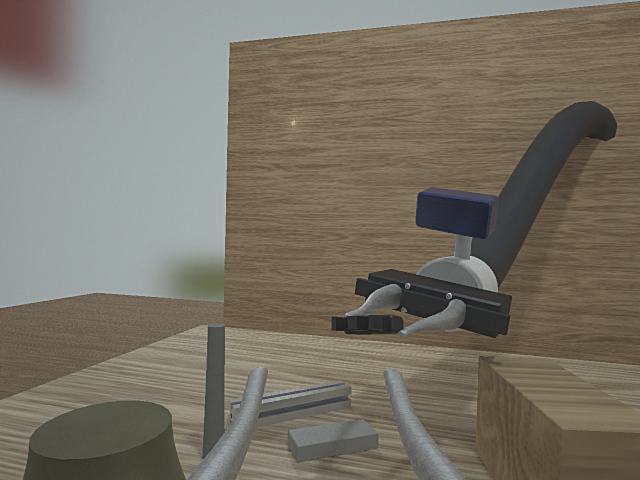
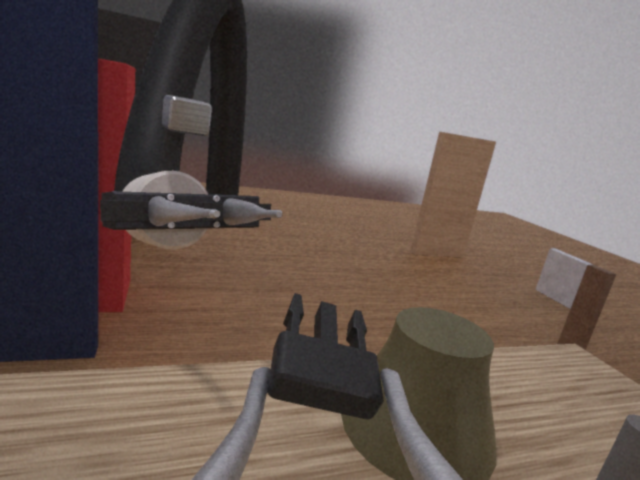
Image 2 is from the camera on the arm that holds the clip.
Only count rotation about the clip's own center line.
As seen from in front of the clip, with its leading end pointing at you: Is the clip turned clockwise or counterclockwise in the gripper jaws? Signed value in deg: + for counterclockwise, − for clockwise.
17
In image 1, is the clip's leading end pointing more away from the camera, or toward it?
Toward
